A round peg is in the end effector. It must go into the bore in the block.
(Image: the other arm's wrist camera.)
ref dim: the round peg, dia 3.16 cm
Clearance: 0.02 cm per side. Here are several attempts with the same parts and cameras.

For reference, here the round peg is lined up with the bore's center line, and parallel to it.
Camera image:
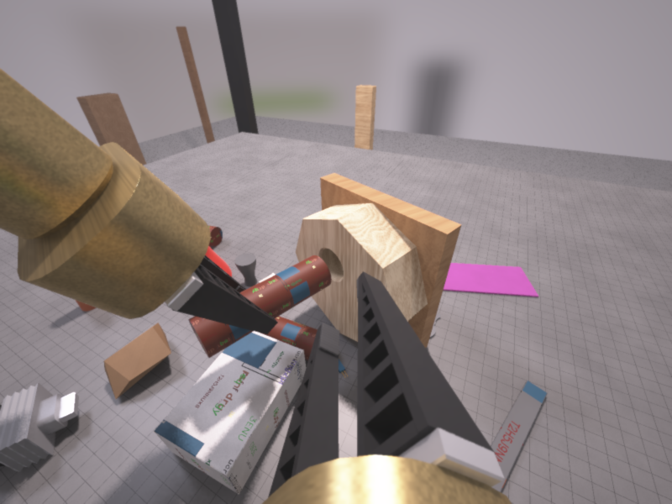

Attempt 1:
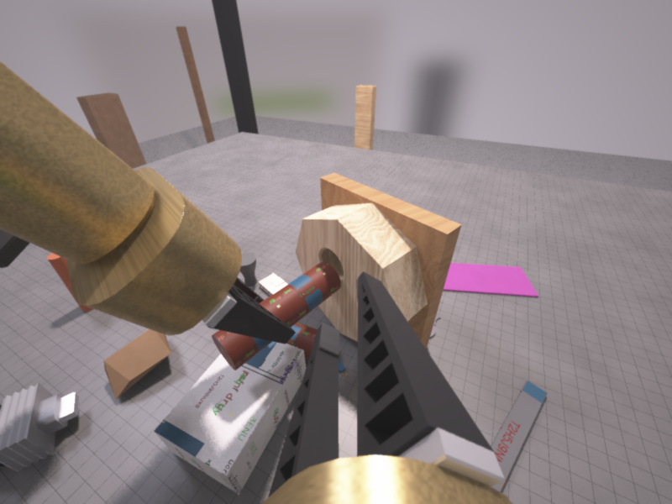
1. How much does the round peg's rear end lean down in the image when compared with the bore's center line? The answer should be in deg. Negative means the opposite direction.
5

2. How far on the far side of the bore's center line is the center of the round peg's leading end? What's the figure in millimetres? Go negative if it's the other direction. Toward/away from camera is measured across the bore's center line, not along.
8.7

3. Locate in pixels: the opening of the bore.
[330, 264]

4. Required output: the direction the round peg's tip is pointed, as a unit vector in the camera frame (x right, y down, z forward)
[0.69, -0.46, 0.56]

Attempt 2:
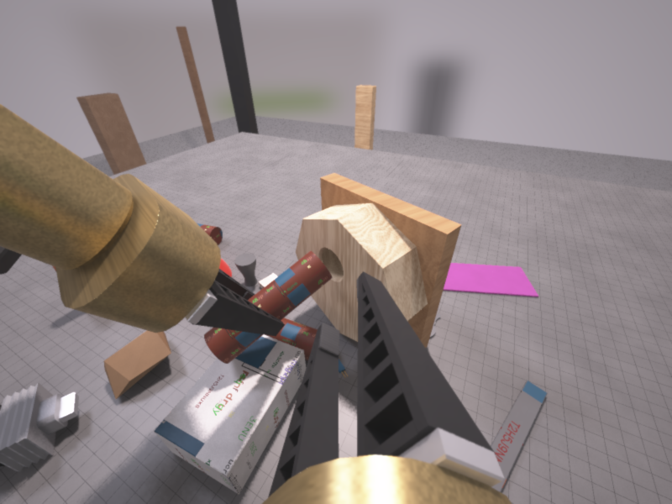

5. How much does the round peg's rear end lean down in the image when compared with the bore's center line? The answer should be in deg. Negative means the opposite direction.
10

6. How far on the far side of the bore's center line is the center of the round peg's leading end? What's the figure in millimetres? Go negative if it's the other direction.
-5.4

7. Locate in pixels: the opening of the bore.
[330, 264]

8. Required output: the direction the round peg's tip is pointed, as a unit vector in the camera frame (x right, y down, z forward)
[0.77, -0.62, 0.19]

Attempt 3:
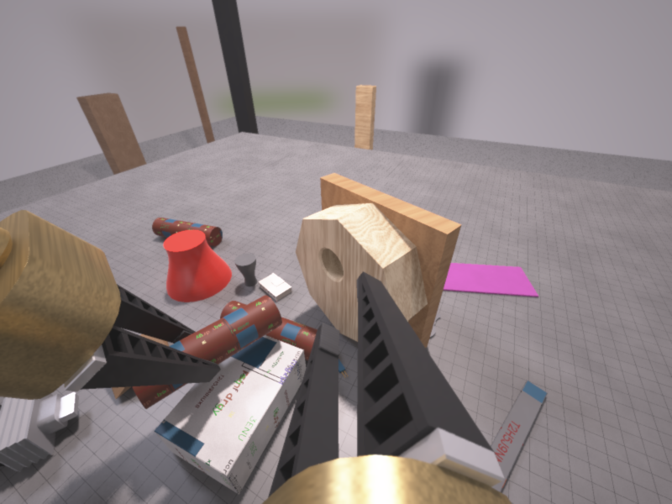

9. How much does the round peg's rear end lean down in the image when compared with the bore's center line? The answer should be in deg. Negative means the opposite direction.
0

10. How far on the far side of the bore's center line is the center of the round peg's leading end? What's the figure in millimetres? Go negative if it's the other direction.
31.5

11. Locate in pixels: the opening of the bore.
[330, 264]

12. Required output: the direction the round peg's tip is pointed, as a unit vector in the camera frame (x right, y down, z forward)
[0.73, -0.38, 0.56]

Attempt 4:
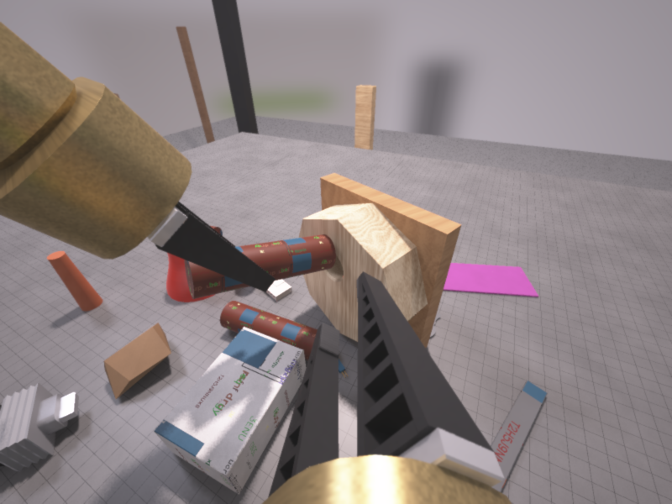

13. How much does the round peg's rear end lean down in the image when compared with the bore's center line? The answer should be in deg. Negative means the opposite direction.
-15

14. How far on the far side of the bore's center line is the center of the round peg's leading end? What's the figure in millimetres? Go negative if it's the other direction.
-11.7

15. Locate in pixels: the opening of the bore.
[330, 264]

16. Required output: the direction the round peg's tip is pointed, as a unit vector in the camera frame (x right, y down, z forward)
[0.82, -0.15, 0.55]
